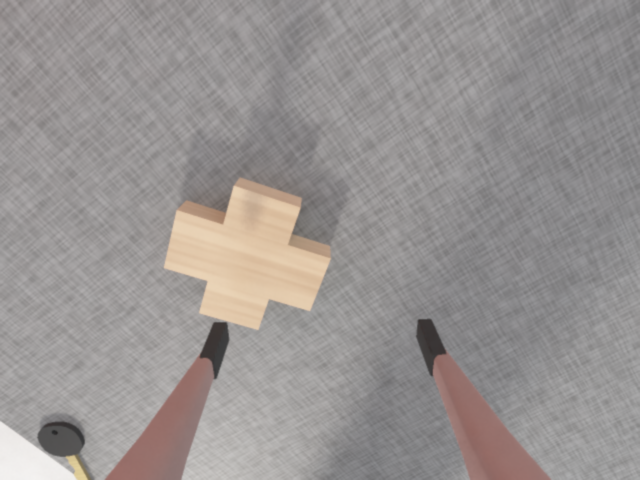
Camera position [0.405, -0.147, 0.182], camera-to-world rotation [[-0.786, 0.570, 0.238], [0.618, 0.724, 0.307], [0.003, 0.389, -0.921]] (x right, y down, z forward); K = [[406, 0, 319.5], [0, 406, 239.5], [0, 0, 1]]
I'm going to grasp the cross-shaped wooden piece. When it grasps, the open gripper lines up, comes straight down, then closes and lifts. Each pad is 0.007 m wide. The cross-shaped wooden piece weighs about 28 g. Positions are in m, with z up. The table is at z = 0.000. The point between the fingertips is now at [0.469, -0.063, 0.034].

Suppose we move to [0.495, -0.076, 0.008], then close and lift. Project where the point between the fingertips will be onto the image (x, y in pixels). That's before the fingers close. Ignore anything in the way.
[265, 308]

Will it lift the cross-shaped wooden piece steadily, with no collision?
Yes
